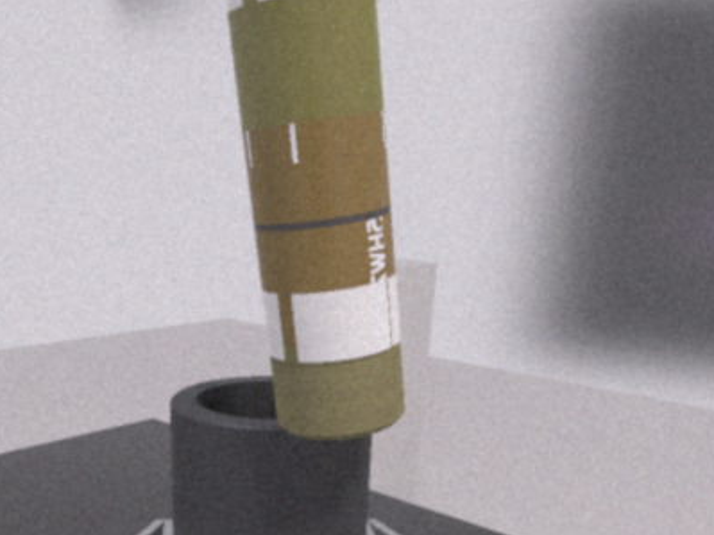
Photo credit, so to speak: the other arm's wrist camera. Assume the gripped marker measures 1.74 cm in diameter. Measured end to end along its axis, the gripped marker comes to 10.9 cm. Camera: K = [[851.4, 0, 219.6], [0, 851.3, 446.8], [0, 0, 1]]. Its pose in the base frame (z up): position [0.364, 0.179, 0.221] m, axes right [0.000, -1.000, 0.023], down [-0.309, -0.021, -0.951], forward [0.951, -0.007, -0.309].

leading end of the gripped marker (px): (341, 420)
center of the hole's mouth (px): (271, 398)
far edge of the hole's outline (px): (274, 380)
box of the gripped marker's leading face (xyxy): [286, 402, 397, 440]
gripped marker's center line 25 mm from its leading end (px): (323, 237)
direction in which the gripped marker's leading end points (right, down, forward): [0.14, 0.93, 0.34]
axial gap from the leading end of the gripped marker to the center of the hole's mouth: 1 mm
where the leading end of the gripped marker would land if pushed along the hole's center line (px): (340, 428)

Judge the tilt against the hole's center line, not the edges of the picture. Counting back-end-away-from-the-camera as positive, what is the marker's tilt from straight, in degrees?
-3 degrees

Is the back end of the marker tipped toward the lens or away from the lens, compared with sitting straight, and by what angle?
Toward the lens, 3°

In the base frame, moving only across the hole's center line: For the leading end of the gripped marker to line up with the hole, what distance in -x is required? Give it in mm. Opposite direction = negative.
-17

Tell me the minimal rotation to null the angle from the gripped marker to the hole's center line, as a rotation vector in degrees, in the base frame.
[8, 2, 0]

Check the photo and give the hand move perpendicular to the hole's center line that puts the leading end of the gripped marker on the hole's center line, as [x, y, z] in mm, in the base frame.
[16.6, 8.7, -0.2]

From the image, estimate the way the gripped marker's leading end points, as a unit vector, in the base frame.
[0.04, -0.16, -0.99]

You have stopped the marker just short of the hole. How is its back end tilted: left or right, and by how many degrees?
Left, 8°

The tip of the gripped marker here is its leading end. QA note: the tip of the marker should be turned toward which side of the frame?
Left

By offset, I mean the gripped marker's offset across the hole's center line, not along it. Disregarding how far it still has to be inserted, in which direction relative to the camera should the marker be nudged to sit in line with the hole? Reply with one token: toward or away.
away

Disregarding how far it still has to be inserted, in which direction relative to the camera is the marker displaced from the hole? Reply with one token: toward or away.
toward
